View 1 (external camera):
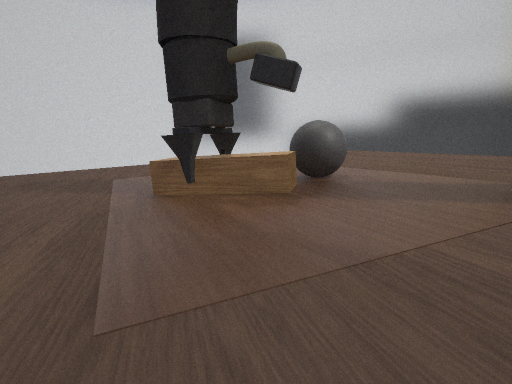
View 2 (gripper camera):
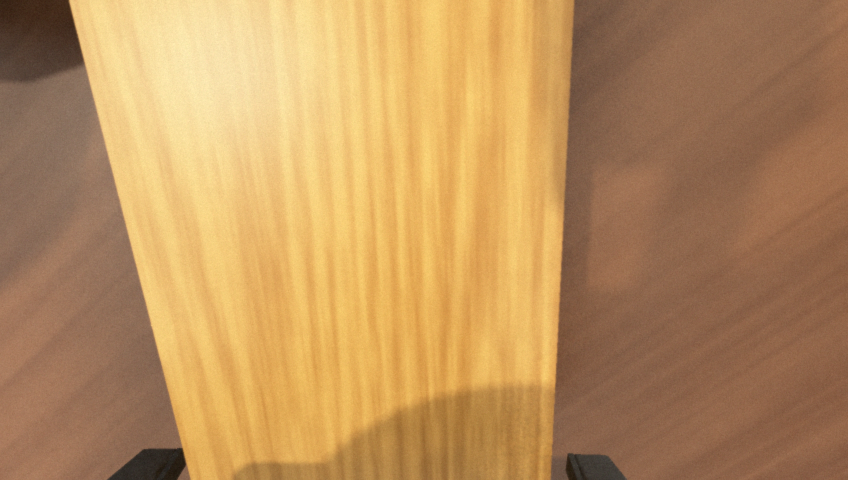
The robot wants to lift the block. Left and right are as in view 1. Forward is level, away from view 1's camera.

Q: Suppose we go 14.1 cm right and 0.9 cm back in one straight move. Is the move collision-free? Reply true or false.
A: false
